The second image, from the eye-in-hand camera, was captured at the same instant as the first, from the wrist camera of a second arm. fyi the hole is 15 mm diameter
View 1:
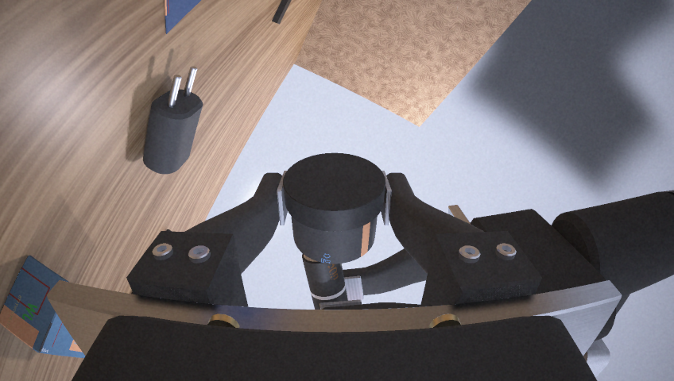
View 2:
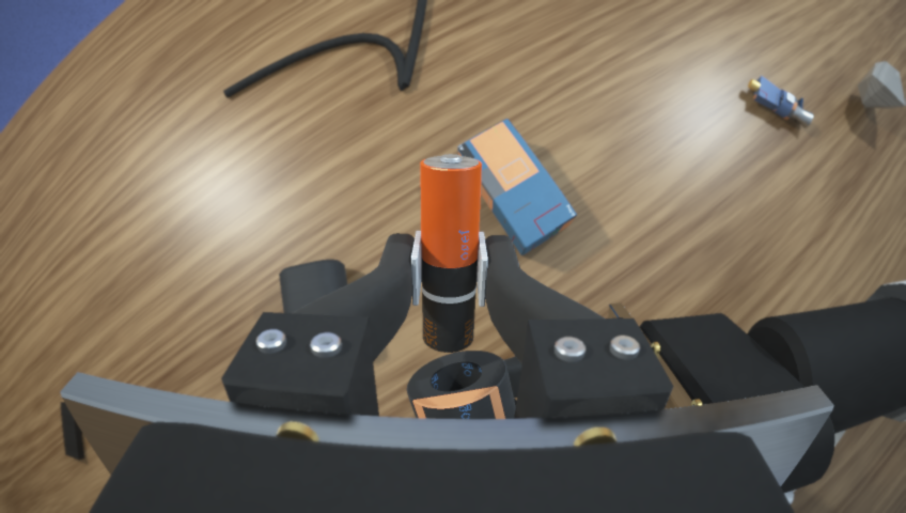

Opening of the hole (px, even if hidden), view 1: (334, 234)
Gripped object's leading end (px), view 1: (320, 252)
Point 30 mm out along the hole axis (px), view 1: (334, 285)
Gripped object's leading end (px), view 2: (448, 338)
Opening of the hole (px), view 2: (455, 376)
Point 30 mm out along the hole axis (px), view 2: (428, 277)
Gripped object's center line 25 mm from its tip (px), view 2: (449, 258)
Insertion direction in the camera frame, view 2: [0.24, 0.94, 0.26]
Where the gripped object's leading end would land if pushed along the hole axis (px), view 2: (456, 366)
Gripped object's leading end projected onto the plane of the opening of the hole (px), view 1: (319, 233)
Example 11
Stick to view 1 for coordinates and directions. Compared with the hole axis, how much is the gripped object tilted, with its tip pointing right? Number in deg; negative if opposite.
-8
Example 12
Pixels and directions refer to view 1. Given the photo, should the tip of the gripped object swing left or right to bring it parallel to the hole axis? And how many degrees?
8° right
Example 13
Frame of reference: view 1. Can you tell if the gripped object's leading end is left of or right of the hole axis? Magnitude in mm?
5.2 mm left
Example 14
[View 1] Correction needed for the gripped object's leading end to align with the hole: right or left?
Right
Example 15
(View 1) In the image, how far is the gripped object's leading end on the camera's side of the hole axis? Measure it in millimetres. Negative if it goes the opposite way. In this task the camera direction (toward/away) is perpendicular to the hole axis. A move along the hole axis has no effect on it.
-0.4
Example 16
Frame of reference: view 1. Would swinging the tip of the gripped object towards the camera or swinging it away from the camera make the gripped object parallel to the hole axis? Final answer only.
Towards
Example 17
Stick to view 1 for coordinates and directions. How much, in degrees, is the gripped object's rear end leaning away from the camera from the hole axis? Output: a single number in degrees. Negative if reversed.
-16
